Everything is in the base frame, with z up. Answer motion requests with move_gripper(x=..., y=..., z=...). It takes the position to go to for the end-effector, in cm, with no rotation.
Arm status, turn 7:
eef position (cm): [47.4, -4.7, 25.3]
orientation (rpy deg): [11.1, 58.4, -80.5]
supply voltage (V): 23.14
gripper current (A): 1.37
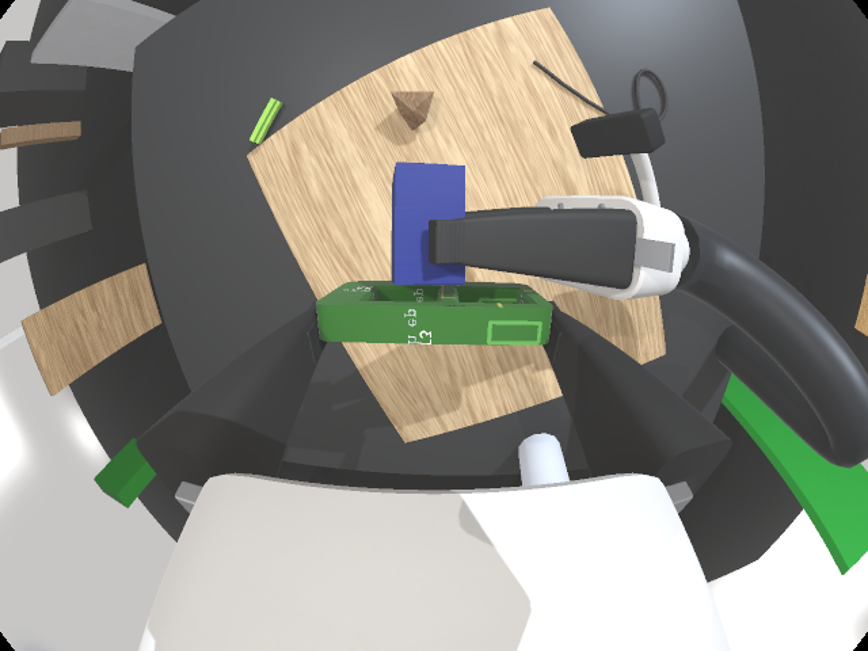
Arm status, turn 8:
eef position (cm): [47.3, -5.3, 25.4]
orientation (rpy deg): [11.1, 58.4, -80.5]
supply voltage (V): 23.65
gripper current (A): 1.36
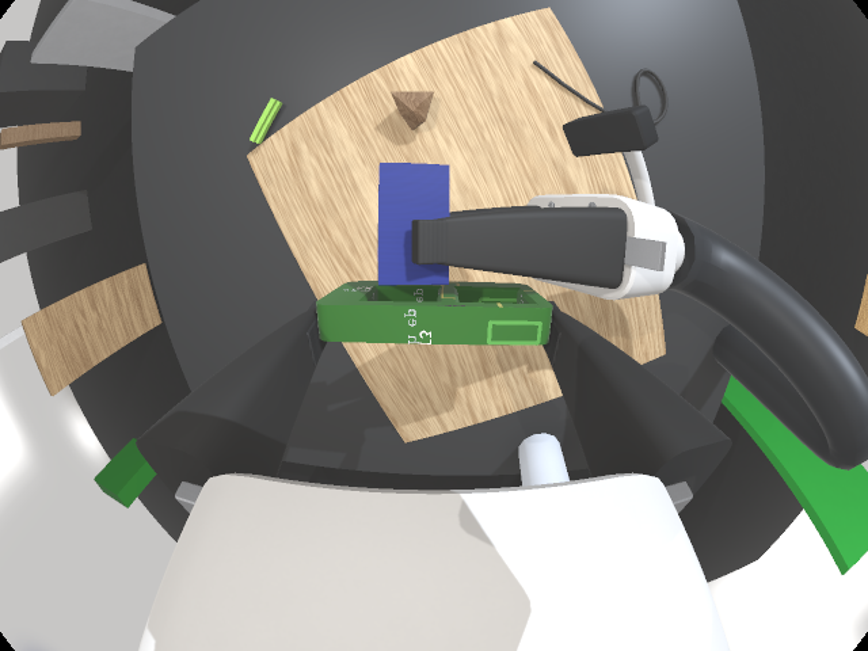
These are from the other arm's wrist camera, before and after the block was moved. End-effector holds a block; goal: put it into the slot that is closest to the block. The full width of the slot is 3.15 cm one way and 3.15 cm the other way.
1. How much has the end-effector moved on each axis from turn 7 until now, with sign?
[-0.1, -0.6, 0.1]
